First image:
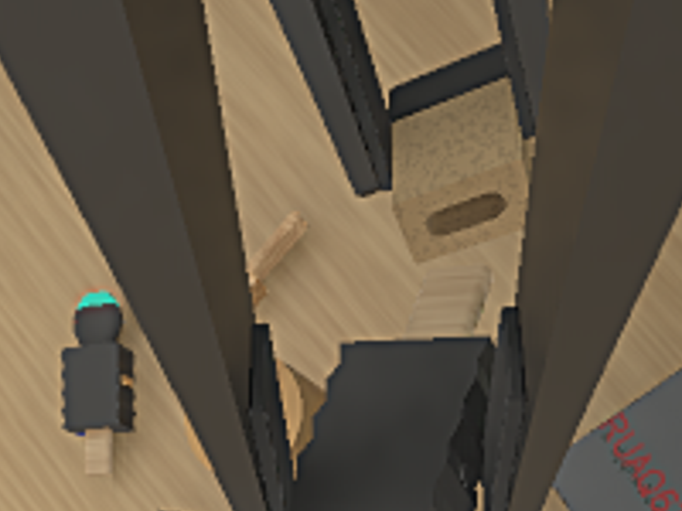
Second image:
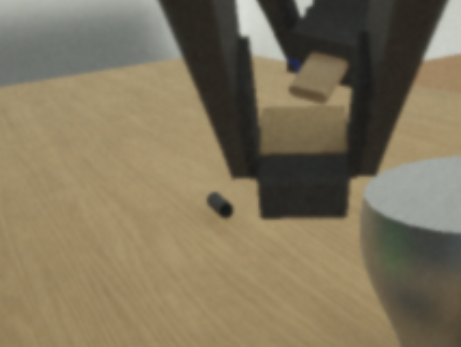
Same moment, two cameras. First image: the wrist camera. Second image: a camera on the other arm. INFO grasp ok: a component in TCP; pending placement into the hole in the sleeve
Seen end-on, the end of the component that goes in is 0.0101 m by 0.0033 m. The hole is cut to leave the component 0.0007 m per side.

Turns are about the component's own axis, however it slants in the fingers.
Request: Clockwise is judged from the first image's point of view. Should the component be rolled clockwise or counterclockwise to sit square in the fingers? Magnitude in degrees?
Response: clockwise, 24 degrees
